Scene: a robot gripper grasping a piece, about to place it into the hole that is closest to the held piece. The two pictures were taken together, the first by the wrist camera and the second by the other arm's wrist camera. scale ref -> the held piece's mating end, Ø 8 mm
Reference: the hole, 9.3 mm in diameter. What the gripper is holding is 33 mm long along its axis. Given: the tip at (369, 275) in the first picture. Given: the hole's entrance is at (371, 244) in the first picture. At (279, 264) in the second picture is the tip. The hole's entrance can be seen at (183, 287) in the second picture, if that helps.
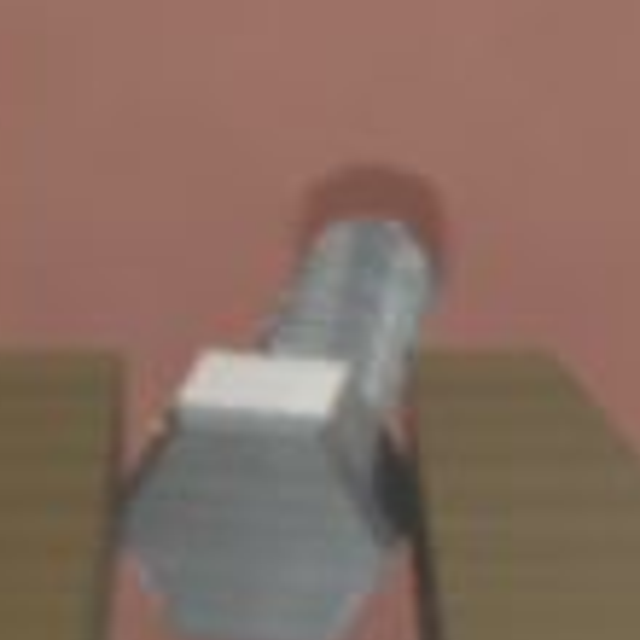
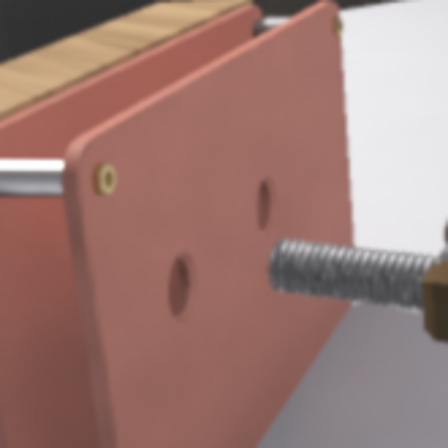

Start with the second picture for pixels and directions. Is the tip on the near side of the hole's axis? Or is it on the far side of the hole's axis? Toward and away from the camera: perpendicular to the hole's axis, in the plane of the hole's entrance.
near side
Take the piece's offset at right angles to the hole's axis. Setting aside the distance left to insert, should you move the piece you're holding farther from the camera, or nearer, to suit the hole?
Farther
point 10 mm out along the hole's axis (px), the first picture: (370, 306)
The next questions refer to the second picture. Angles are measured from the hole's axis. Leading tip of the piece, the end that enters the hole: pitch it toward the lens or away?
Toward the lens
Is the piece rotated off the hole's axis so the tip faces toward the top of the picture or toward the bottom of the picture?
up
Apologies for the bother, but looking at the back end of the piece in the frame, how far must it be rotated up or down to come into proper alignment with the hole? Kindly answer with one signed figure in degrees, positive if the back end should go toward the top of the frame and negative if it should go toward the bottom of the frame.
+4°
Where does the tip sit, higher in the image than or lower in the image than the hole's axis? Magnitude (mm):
higher, 4 mm
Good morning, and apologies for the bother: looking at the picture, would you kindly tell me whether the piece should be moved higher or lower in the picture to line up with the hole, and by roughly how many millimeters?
Lower, by 4 mm
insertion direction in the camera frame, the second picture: [-0.91, -0.03, 0.41]
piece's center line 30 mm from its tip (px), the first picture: (259, 512)
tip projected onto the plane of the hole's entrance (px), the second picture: (179, 260)
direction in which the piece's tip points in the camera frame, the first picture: [0.21, -0.26, 0.94]
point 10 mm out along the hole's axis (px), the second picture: (244, 290)
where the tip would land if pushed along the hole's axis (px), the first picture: (370, 177)
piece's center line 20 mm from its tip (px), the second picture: (408, 280)
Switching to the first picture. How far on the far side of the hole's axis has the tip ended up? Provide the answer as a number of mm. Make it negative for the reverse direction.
-5
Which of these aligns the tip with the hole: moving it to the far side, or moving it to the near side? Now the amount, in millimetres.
far side, 5 mm
